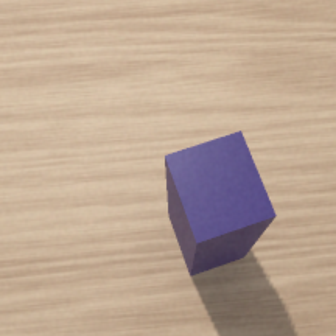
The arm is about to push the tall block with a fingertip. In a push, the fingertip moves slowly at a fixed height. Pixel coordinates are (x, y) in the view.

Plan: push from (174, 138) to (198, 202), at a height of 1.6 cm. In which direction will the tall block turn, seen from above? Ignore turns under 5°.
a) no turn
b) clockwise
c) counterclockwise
a
